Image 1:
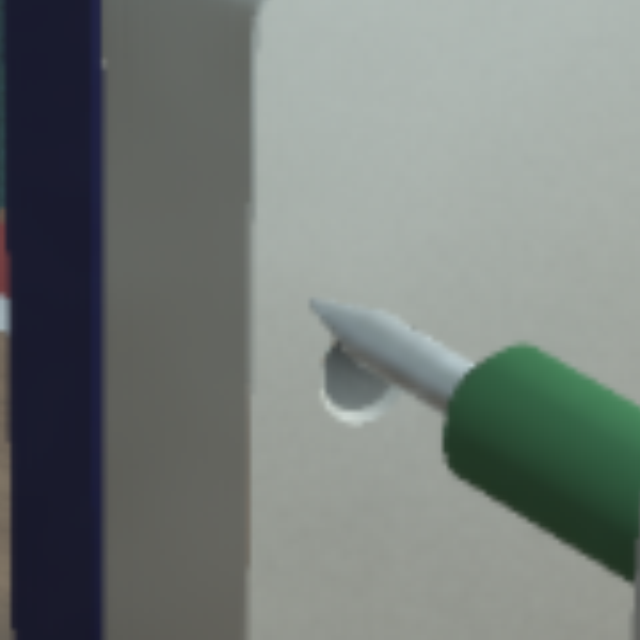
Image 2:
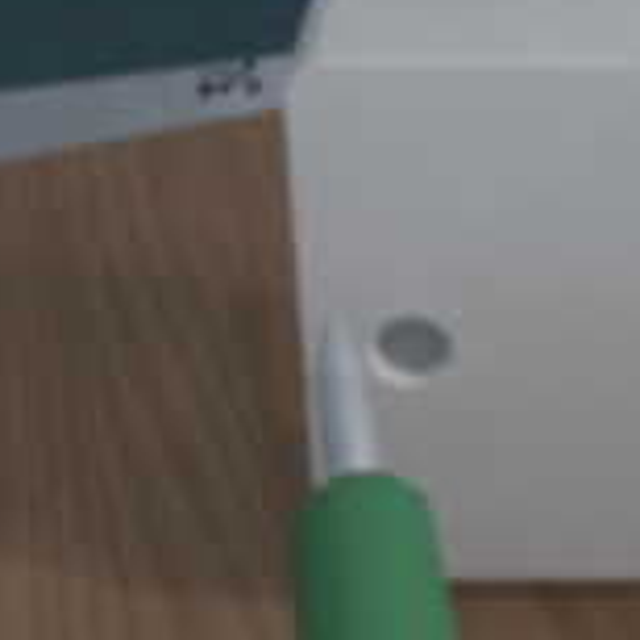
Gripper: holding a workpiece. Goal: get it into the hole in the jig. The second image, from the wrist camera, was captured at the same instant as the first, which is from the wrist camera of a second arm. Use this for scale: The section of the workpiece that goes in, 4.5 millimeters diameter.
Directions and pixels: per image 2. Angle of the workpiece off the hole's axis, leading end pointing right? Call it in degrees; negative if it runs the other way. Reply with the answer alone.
-13
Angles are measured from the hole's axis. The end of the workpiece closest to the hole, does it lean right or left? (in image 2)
It leans left.
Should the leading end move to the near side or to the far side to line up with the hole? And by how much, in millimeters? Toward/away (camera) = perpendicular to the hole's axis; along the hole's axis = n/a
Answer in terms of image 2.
far side, 6.9 mm
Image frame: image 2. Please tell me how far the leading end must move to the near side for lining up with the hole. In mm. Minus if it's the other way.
-6.9
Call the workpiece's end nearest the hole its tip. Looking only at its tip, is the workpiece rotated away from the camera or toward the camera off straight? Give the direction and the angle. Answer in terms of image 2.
Toward the camera, 10°
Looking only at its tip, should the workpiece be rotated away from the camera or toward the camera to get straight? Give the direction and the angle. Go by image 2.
Away from the camera, 10°
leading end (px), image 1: [311, 302]
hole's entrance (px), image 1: [365, 370]
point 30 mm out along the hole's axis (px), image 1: [579, 478]
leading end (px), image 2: [330, 313]
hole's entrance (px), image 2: [411, 352]
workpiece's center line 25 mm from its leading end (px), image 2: [367, 571]
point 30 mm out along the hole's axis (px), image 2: [396, 629]
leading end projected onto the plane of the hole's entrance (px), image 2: [334, 290]
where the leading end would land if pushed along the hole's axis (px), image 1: [289, 291]
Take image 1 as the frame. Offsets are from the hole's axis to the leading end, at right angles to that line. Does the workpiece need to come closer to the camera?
No.
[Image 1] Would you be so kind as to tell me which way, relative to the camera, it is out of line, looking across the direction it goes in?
Toward the camera
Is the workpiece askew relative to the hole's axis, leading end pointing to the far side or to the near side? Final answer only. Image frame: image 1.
near side
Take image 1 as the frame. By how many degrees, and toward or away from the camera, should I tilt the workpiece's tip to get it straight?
16 degrees, away from the camera.
